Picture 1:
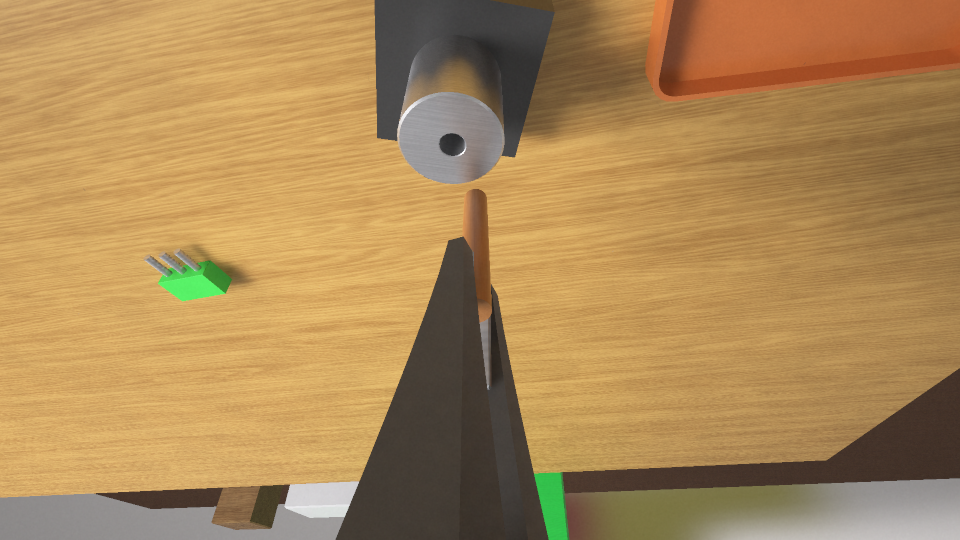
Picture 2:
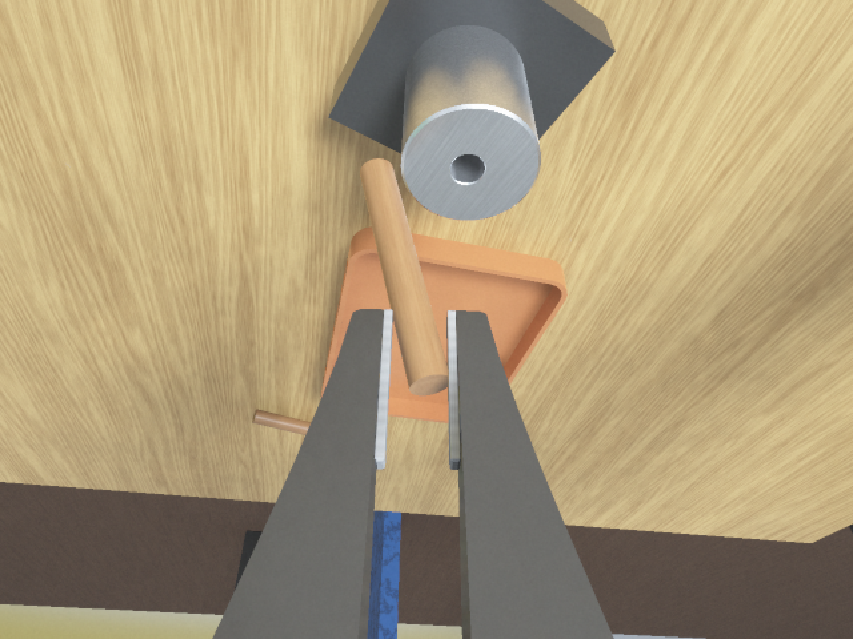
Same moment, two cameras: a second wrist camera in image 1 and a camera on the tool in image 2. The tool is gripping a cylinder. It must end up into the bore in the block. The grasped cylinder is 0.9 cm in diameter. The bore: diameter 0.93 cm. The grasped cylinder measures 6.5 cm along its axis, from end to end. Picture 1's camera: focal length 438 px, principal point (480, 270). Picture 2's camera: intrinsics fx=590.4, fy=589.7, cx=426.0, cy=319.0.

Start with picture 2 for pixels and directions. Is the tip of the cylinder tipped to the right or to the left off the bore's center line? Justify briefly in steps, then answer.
Tip at (376, 171)
50 mm back along its center line: (415, 326)
If it were straight, that would be at (362, 317)
The difference has a component of 51.9 px to the right
At about 4.62 px/mm, that's 51.9 / 4.62 = 11.2 mm
Its rear end leans asin(11.2 / 50) = 13° that way, so its tip points to the left
So: left
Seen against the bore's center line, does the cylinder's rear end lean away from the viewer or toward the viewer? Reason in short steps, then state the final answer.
If it were straight, the cylinder would be seen about 37° from end-on
It's seen about 43° from end-on
Its rear end leans 43 - 37 = 6° away from the viewer, so its tip points toward the viewer
So: away
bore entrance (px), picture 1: (452, 145)
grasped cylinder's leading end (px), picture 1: (475, 199)
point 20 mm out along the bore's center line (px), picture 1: (449, 182)
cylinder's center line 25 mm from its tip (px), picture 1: (475, 233)
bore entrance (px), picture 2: (467, 169)
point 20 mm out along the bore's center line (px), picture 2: (470, 219)
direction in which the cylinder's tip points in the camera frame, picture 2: [-0.22, -0.82, 0.53]
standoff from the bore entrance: 2.4 mm
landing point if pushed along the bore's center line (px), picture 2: (376, 166)
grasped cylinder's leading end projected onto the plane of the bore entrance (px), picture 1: (475, 195)
